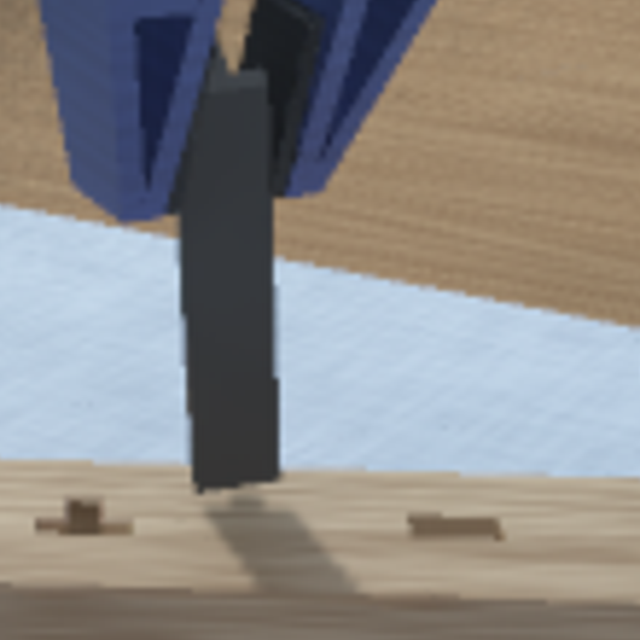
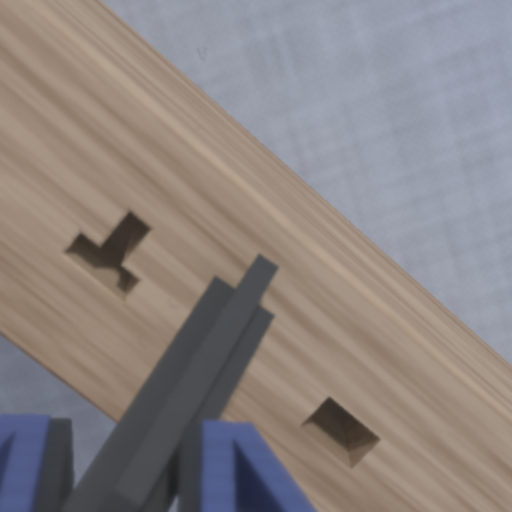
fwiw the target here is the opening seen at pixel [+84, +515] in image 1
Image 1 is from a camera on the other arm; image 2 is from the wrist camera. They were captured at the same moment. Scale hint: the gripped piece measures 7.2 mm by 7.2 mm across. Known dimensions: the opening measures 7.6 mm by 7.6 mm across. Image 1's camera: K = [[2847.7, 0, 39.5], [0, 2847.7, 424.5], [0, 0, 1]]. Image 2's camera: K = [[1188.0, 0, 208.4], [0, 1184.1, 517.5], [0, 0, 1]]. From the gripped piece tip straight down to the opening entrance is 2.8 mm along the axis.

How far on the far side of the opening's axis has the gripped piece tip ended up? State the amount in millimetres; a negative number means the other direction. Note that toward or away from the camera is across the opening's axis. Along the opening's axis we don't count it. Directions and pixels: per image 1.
6.8
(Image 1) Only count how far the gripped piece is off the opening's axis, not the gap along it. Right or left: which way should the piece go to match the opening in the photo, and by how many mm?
Left, 12.0 mm
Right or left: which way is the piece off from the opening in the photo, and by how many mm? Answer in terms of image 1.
Right, 12.0 mm
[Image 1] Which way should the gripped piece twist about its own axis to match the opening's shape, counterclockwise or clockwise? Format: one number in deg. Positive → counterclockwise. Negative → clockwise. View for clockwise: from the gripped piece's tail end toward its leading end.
-9.5
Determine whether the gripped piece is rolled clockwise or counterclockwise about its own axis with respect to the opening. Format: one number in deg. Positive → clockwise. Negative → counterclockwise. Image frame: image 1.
-9.5
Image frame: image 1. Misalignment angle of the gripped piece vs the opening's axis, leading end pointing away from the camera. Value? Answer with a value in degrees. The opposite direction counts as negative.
19.2
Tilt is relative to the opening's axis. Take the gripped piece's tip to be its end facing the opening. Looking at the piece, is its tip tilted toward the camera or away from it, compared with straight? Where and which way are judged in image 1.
away
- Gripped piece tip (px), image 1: (230, 460)
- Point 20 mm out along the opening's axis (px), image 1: (91, 285)
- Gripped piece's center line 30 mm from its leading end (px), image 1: (216, 166)
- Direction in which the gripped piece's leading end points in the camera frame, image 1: [0.08, 0.77, 0.63]
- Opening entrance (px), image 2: (116, 249)
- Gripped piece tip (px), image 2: (251, 286)
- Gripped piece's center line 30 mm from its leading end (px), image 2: (148, 457)
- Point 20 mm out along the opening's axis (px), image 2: (94, 311)
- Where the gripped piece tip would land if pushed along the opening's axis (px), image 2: (251, 278)
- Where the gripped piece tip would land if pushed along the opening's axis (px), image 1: (228, 491)
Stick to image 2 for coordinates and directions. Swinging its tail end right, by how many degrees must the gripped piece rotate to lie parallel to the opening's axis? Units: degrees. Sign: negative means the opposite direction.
14.2
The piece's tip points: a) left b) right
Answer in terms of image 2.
b
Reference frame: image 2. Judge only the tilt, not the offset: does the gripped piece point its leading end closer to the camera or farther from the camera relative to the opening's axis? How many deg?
Closer, 13.9°
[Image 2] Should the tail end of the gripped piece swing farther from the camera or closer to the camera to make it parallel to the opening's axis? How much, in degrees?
Closer, 13.9°
